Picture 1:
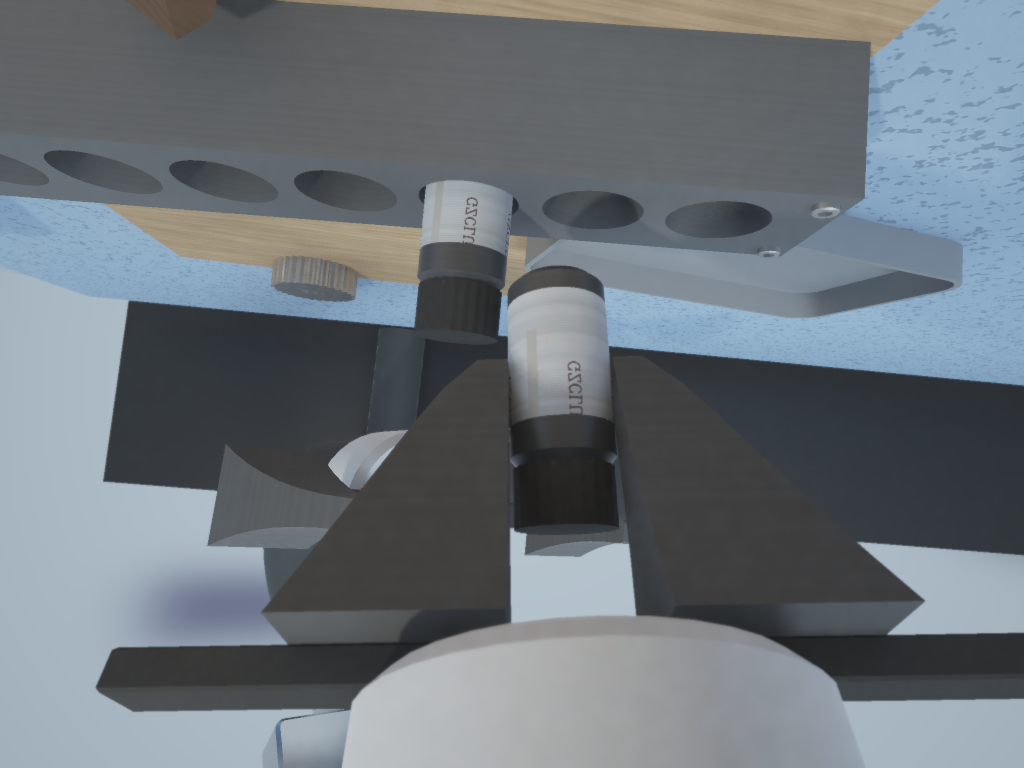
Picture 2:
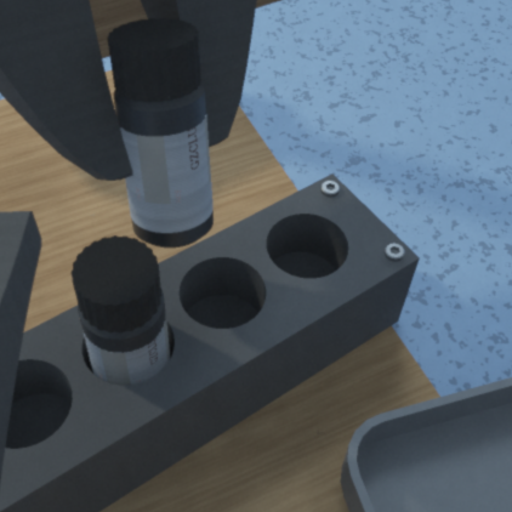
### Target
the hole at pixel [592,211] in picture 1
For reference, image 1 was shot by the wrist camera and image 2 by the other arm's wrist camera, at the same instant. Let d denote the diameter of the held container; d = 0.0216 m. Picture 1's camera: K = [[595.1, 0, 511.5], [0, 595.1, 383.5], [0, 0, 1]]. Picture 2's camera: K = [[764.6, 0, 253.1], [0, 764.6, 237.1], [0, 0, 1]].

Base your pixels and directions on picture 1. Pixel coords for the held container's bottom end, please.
(555, 285)

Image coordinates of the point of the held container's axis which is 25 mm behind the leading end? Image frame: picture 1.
(559, 390)

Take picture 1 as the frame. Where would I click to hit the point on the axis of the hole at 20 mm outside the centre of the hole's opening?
(586, 290)

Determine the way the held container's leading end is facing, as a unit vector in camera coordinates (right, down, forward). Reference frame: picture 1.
[-0.02, -0.94, 0.34]

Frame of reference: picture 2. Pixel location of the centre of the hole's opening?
(222, 291)

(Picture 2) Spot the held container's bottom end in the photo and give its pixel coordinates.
(174, 228)

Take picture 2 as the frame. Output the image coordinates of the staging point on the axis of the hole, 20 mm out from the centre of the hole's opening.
(223, 249)

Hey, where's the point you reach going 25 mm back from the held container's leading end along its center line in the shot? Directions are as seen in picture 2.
(165, 146)

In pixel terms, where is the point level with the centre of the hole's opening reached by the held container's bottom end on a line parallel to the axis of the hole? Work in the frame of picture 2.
(177, 277)

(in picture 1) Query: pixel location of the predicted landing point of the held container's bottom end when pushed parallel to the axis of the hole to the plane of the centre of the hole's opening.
(562, 190)

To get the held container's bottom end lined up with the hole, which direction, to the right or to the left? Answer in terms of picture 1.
right

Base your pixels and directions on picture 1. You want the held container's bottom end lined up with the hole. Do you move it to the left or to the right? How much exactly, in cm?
0.74 cm right

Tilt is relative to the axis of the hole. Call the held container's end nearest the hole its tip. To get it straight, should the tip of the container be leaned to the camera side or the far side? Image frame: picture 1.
Lean it 14.5° to the camera side.

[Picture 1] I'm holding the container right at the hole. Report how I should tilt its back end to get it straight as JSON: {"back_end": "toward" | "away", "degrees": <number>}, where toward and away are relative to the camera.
{"back_end": "away", "degrees": 14.5}

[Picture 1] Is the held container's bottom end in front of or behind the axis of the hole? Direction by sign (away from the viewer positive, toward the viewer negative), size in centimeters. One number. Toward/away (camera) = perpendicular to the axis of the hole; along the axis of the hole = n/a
-1.20

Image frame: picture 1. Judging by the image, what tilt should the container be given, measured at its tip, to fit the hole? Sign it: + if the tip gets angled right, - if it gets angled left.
6.9°

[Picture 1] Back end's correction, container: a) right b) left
b
